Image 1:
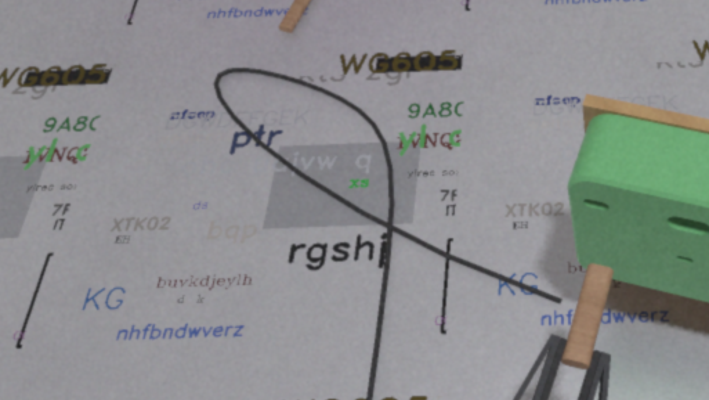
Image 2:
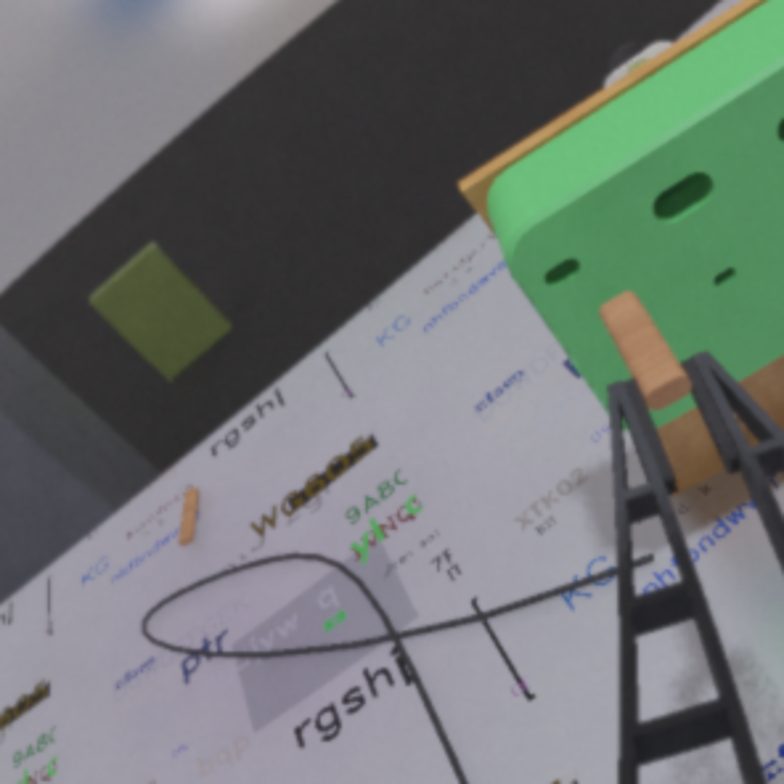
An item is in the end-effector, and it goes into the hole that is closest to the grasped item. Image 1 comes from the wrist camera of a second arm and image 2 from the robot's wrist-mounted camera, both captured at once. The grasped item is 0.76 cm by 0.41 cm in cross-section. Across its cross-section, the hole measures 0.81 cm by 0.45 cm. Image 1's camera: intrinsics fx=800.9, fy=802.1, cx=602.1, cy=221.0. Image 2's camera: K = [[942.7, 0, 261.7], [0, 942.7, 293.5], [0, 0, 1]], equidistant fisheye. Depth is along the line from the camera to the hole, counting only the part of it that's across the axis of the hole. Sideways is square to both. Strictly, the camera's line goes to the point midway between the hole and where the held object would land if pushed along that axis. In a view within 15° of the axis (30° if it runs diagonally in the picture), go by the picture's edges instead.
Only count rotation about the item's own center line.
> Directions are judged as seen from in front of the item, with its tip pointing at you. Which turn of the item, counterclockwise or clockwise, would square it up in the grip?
Counterclockwise
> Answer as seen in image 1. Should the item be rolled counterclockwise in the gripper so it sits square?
No
